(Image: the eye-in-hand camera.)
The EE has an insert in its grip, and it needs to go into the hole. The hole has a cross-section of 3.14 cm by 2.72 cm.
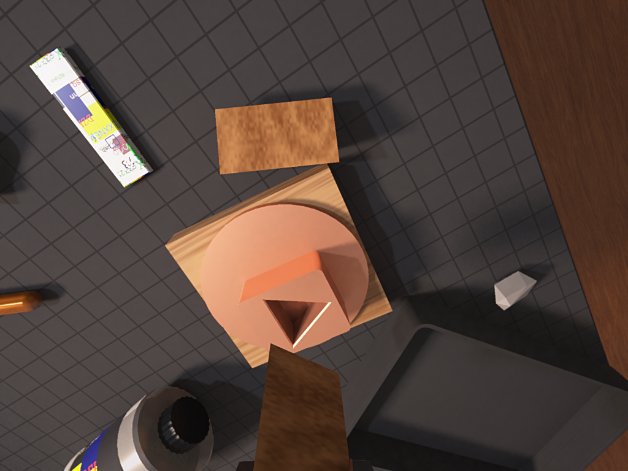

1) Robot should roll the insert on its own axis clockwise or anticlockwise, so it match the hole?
anticlockwise
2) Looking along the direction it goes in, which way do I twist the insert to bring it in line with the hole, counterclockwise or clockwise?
Twist it 25° counterclockwise.
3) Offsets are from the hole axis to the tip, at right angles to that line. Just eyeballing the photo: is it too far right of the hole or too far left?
It's too far left.
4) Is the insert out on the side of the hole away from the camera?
No
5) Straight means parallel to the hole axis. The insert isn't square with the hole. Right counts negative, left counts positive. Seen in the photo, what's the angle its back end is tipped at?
2°
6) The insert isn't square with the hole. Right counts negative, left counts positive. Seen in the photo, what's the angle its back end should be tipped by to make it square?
-2°
